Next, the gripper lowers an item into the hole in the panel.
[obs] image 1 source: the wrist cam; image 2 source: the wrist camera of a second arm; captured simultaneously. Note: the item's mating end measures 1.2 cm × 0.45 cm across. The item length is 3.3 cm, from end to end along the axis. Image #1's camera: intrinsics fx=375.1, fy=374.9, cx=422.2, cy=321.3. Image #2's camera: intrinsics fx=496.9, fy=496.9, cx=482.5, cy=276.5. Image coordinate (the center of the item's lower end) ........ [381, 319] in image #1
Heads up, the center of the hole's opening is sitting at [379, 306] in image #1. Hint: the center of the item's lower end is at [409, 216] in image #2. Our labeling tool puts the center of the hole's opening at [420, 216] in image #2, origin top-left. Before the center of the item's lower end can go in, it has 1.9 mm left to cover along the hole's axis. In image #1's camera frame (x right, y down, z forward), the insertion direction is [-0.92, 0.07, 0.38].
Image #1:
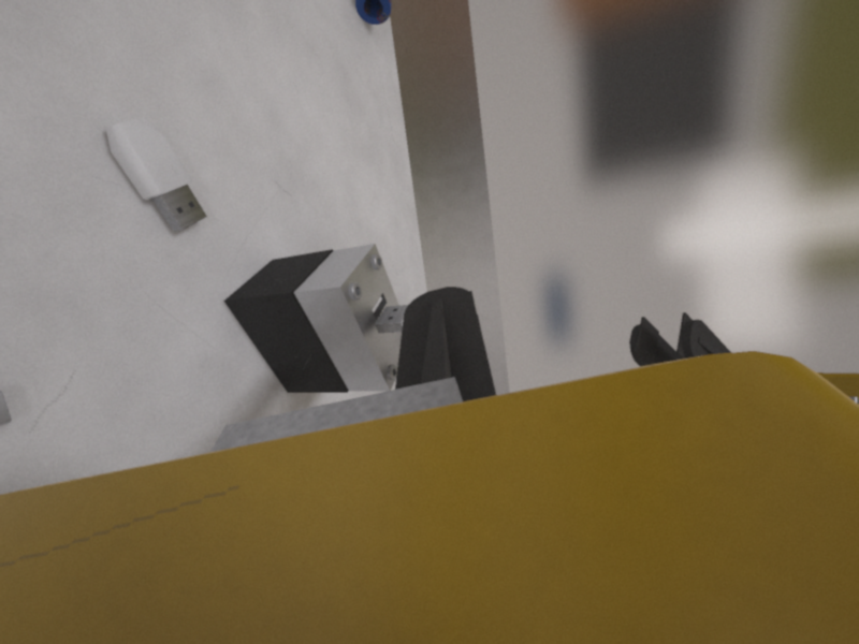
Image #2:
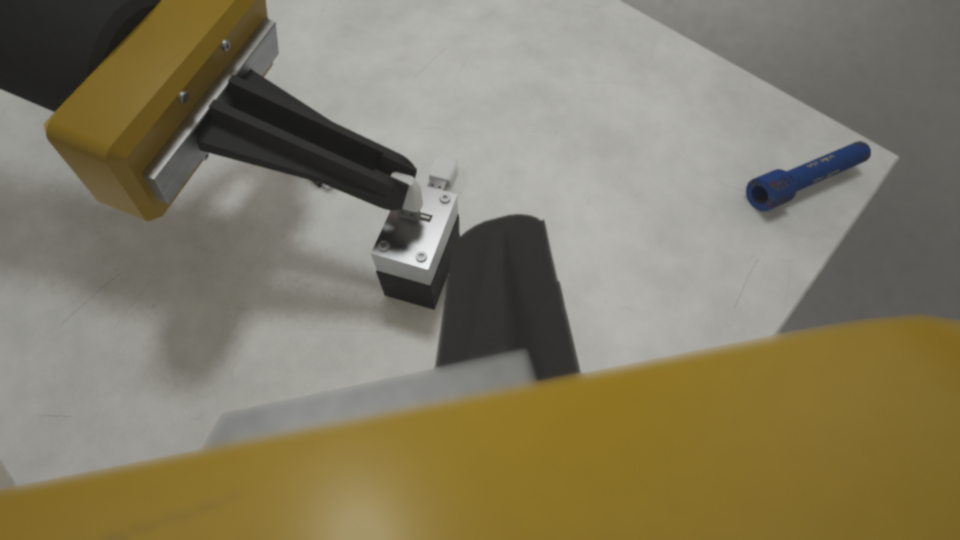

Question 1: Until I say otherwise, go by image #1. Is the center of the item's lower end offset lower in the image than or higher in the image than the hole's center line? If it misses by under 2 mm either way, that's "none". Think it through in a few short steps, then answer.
Tip at [381, 319], hole at [379, 306]
Gap along the axis ≈ 1.9 mm
Pushed straight in, it lands at [377, 319]
Its miss has a component of 13.5 px down in the image
Scale that way ≈ 2.53 px/mm
Offset = 13.5 / 2.53 = 5.3 mm
=> Lower

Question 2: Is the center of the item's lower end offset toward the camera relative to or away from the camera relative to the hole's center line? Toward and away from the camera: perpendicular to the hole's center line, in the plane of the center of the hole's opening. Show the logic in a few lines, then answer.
Image #1: tip at [381, 319], hole at [379, 306]
Image #2: tip at [409, 216], hole at [420, 216]
Let g be the gap along the axis, d the offset away from image #1's camera, and s the offset downward in image #1
s ≈ 5.3 mm
In image #1 it looks 0.4 mm out along the axis: 0.88 g + 0.48 d - 0.01 s = 0.4
In image #2 it looks 0.9 mm out along the axis: 0.56 g - 0.72 d - 0.4 s = 0.9
Solving: g = 2.0 mm, d = -2.7 mm
=> Toward

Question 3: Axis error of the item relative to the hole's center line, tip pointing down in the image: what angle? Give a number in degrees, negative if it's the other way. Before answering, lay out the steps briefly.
Tip at [381, 319]
10 mm back along its center line: [405, 318]
If it were straight, that would be at [405, 317]
The difference has a component of 0.3 px down in the image
At about 2.63 px/mm, that's 0.3 / 2.63 = 0.1 mm
Its back end leans asin(0.1 / 10) = 1° that way, so its tip points up in the image
=> -1

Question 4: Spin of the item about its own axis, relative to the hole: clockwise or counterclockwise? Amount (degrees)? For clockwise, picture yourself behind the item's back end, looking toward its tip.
1° clockwise
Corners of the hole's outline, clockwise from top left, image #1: [383, 292], [387, 302], [376, 320], [371, 310]
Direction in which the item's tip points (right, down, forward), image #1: [-0.92, 0.06, 0.39]
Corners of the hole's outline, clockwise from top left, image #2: [411, 209], [433, 215], [430, 222], [408, 217]
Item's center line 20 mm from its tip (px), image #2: [405, 194]
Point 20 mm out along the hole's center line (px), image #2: [417, 194]
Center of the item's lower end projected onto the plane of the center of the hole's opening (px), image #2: [410, 218]

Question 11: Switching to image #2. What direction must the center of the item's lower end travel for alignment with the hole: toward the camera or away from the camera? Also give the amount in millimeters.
0.1 mm away

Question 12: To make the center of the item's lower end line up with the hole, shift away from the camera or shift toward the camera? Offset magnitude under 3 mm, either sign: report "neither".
neither

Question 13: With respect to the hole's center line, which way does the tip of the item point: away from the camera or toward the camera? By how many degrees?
0°
